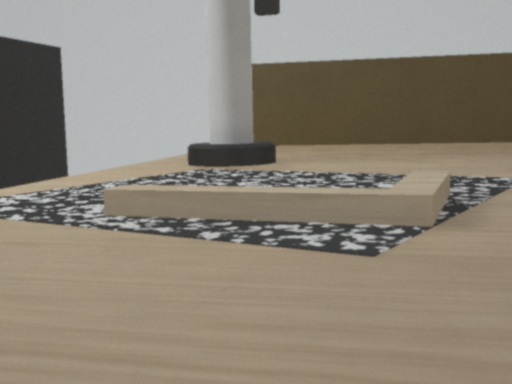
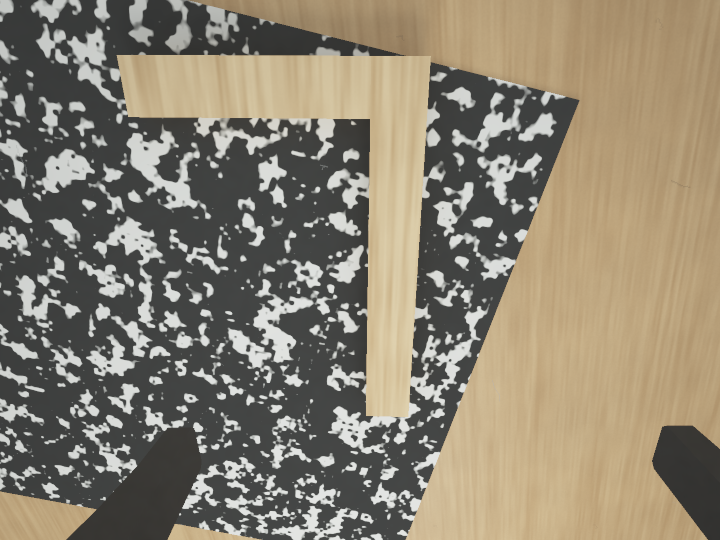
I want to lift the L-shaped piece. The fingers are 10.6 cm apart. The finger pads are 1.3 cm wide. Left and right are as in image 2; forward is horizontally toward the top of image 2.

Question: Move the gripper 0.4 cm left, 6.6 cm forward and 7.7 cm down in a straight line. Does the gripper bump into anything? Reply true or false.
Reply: false
